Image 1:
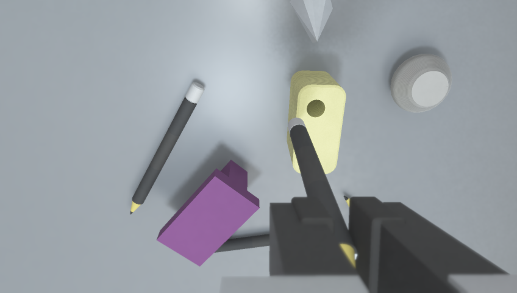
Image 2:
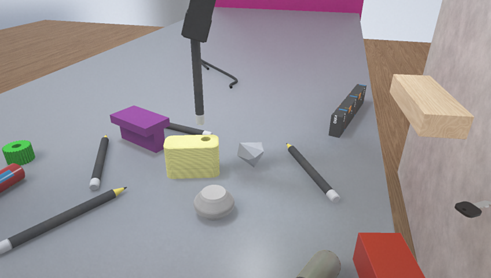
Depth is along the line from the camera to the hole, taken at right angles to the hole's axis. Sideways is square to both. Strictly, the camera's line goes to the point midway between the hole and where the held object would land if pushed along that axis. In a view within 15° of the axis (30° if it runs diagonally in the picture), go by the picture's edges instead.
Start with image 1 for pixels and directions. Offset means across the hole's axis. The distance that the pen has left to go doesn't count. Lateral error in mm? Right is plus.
-14.5 mm
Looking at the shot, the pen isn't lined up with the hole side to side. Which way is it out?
Left
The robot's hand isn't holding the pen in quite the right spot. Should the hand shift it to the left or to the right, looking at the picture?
It should shift it to the right.
